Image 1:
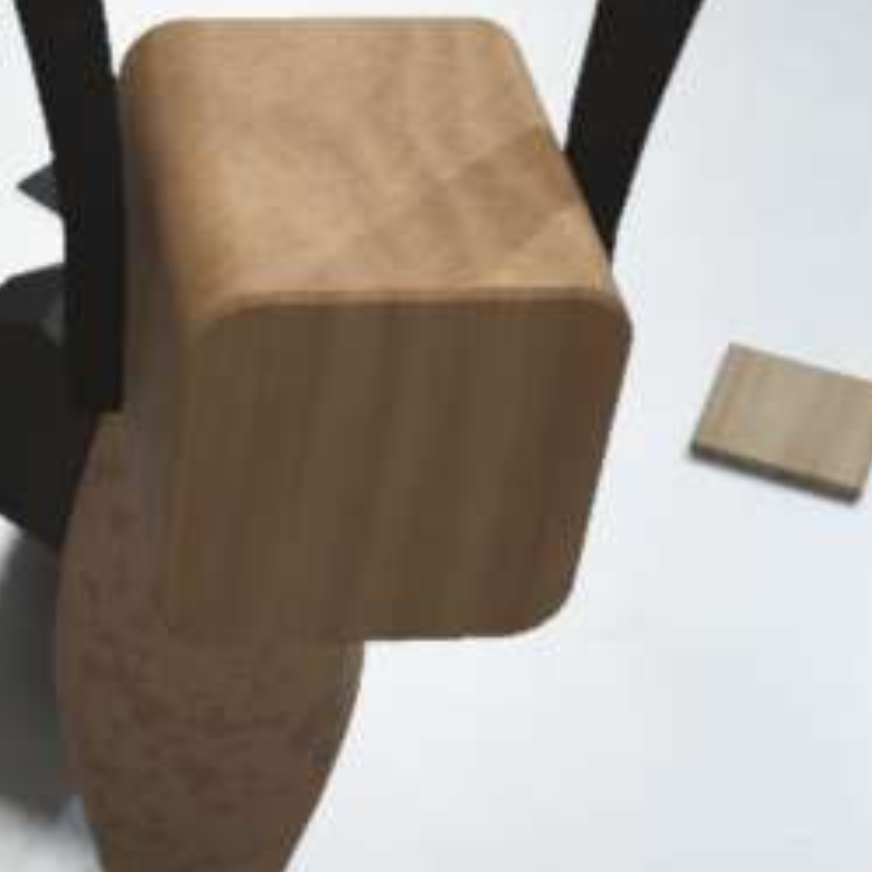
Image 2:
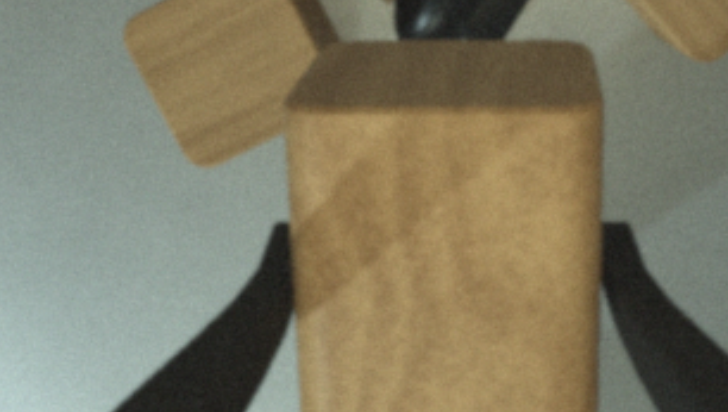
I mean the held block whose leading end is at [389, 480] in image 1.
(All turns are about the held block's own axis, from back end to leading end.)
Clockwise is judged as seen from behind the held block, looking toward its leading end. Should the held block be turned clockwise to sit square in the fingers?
yes
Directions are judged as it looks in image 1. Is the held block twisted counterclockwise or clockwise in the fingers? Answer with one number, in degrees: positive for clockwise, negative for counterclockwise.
3.2
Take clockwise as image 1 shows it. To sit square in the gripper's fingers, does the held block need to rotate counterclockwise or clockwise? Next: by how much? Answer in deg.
counterclockwise, 3.2°
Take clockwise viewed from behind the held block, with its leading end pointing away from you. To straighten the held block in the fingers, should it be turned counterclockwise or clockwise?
clockwise
